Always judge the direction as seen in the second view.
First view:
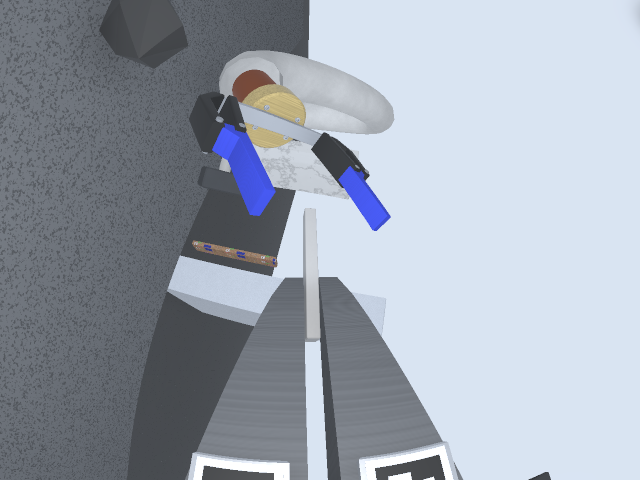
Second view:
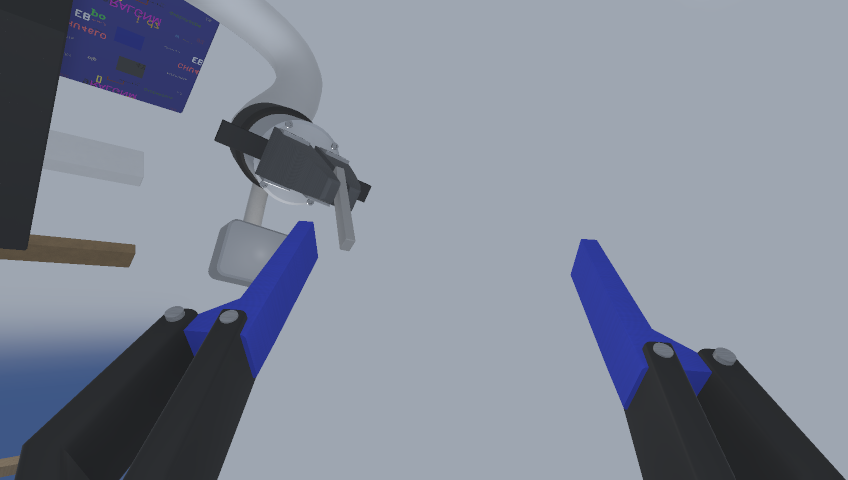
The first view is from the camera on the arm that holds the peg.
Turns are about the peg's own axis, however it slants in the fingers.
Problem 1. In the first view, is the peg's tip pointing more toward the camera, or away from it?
Away
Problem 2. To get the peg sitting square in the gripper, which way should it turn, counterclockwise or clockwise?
Clockwise
